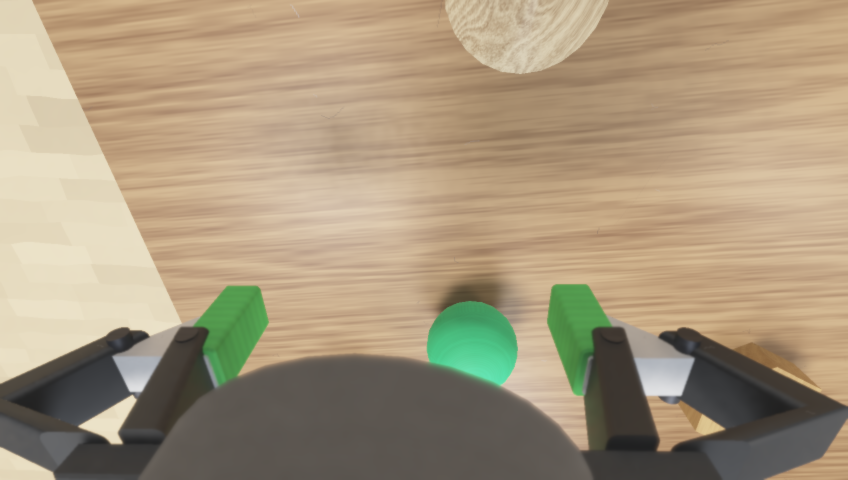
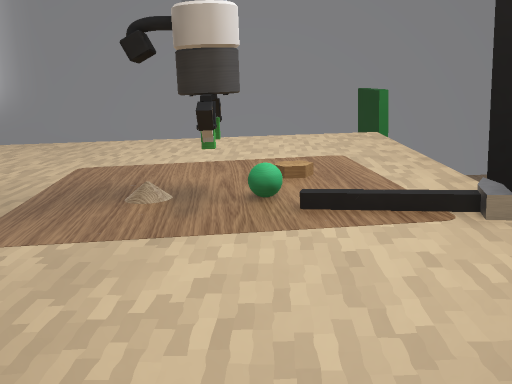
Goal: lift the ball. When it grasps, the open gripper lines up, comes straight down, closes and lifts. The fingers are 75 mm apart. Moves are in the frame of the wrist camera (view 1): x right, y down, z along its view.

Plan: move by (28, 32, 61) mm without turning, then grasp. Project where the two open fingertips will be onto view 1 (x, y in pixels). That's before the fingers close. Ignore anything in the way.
(390, 358) and (571, 359)

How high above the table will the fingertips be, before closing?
23 mm

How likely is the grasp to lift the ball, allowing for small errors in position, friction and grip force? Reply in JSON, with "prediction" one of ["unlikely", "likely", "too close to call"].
{"prediction": "too close to call"}

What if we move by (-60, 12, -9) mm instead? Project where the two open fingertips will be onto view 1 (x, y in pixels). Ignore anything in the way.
(6, 358) and (307, 359)

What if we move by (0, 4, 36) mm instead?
(305, 301) and (517, 300)

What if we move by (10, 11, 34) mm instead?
(331, 320) and (546, 320)

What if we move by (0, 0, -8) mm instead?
(252, 310) and (558, 309)
